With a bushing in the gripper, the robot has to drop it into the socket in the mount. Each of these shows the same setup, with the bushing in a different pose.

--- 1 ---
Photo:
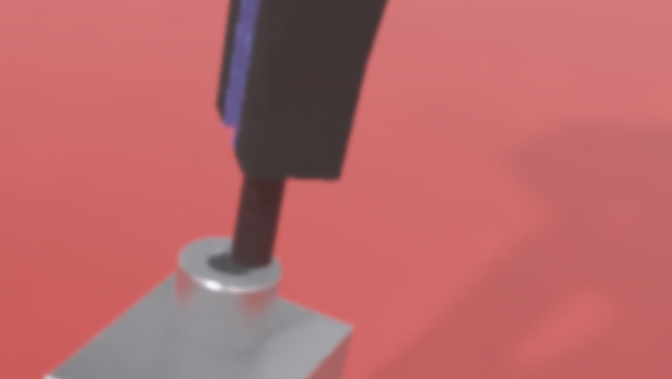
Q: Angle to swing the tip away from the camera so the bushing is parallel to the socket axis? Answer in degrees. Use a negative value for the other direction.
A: 0.0
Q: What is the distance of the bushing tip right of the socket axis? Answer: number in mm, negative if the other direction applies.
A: 3
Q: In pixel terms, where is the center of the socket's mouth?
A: [230, 261]
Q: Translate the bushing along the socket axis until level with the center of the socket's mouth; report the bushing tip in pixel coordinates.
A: [246, 280]
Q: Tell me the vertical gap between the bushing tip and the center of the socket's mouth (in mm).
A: 5

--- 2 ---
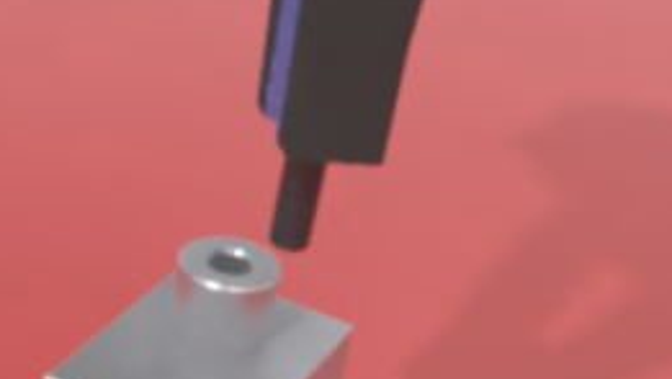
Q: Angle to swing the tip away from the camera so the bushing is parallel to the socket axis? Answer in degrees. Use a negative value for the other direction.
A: -6.2
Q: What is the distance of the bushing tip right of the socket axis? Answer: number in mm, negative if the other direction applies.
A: 10
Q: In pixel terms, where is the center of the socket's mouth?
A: [230, 261]
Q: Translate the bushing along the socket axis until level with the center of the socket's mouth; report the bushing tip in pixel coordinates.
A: [284, 264]
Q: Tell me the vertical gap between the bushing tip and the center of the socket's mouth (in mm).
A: 5

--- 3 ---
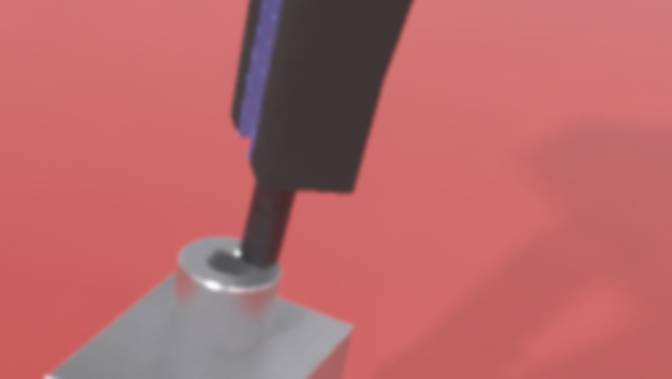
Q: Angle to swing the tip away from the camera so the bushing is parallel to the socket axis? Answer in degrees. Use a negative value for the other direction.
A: -8.2
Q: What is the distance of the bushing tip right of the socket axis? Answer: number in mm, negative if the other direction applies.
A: 5
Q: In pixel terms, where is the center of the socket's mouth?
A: [230, 261]
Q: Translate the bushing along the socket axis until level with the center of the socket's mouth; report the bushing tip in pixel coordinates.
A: [257, 262]
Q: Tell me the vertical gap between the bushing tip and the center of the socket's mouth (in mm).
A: 2

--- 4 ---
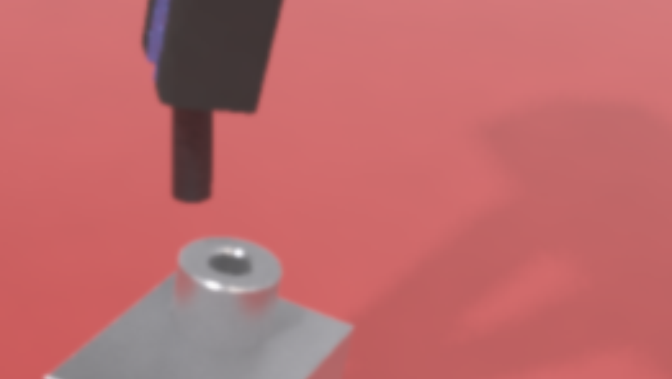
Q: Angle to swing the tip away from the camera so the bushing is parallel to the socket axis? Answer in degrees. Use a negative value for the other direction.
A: -2.8
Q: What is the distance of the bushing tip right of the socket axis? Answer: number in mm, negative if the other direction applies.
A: -9
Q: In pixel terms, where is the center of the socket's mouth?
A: [230, 261]
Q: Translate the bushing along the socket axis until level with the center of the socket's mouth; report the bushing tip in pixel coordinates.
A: [184, 247]
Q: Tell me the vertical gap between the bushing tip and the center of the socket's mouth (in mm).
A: 11

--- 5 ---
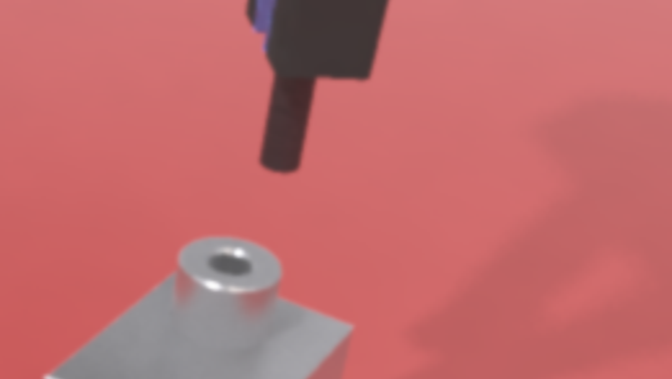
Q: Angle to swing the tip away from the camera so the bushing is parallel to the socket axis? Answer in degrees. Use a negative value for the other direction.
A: -0.6
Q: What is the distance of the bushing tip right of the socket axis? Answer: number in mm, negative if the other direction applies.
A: 6
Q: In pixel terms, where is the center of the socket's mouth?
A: [230, 261]
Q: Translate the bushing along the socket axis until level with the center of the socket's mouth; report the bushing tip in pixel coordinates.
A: [264, 246]
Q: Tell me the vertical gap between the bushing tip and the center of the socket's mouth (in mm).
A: 17

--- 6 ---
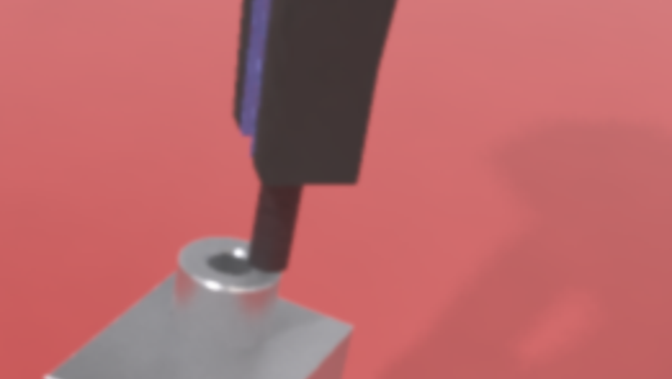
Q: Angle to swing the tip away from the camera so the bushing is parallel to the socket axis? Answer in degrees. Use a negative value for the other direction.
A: 0.0
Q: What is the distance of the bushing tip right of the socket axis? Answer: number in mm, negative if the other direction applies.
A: 7
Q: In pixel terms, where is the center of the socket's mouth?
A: [230, 261]
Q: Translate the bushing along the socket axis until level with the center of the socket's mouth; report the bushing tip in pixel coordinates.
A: [265, 276]
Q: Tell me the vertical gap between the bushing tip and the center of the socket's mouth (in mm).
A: 3

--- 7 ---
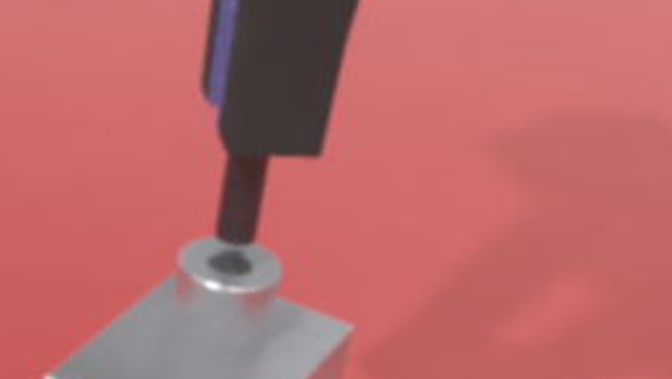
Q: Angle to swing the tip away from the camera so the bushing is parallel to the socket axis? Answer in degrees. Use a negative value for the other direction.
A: 0.0
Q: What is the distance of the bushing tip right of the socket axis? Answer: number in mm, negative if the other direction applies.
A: 0
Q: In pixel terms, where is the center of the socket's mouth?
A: [230, 261]
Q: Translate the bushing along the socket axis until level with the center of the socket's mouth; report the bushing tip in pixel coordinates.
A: [230, 261]
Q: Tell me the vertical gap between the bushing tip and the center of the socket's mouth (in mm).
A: 6

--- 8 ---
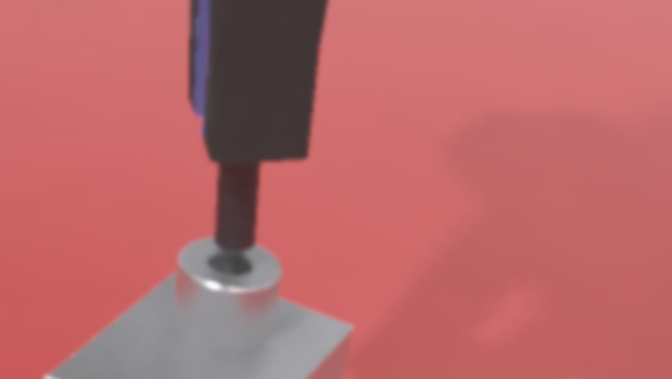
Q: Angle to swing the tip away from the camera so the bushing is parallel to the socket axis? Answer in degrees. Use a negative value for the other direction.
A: -1.3
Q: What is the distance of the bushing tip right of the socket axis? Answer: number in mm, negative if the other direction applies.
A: 0
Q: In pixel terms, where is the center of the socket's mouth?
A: [230, 261]
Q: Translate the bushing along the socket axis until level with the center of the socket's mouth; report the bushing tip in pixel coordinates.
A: [231, 262]
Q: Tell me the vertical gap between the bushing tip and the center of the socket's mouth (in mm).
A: 4
